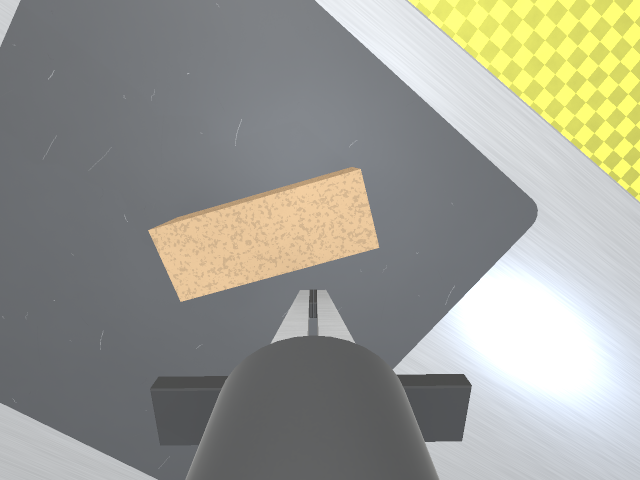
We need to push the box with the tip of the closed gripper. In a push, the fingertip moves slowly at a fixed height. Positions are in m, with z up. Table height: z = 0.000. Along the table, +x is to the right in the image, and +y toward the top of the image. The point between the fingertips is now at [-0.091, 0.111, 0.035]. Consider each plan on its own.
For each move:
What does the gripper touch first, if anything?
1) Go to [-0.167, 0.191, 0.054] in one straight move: Nothing
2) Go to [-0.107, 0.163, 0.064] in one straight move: Nothing
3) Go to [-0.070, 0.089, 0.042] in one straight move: Nothing
